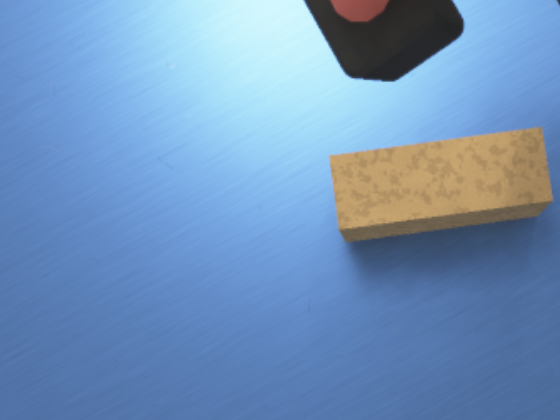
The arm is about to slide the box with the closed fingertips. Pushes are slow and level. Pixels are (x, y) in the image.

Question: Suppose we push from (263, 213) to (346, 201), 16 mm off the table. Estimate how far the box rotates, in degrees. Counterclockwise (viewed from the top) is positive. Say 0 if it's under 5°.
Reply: 0
